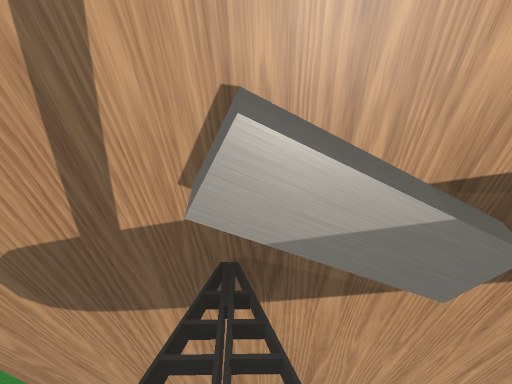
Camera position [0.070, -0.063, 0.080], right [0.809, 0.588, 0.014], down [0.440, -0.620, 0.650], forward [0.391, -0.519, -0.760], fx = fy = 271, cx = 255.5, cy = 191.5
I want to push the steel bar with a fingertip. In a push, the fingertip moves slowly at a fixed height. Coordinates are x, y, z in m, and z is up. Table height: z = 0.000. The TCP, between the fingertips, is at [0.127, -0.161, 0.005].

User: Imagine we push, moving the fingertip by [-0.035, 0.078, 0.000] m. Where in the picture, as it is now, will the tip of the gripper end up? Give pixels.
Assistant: [275, 96]

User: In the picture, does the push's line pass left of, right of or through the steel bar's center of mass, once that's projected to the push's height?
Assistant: Left of it

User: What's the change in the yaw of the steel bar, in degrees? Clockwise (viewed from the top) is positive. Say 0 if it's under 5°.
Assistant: 37

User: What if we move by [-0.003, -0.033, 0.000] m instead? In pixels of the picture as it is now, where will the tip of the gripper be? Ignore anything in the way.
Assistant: [191, 296]

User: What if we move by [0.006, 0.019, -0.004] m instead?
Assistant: [262, 247]
